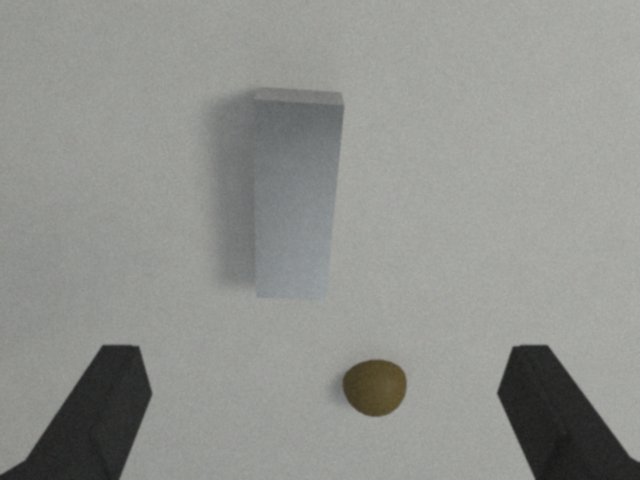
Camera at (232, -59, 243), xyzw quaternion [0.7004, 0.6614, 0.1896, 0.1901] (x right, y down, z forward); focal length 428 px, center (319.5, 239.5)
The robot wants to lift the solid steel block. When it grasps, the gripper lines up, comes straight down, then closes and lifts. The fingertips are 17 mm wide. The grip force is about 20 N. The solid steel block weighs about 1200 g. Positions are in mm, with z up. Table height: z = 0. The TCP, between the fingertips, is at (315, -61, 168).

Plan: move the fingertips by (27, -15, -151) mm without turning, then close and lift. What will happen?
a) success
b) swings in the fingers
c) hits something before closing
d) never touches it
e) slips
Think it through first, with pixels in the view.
Open fingertips: (219, 203) and (371, 204)
Their height above the table: 17 mm
Way in: clear.
The fingers overlap it by 11 mm from their tips.
Width at the pads: 44 mm
Once gripped, the pads press on it head-on.
Weight: about 1200 g
Center of mass: (295, 202), 1 mm horizontally from the middle of where it's gripped
The pads can hold that.
Answer: a

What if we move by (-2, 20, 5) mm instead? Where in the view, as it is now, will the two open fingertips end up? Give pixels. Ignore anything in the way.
(221, 374) and (596, 373)

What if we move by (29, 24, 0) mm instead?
(260, 438) and (571, 437)

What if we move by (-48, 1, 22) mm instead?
(16, 255) and (621, 257)

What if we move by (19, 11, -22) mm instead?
(222, 355) and (502, 355)
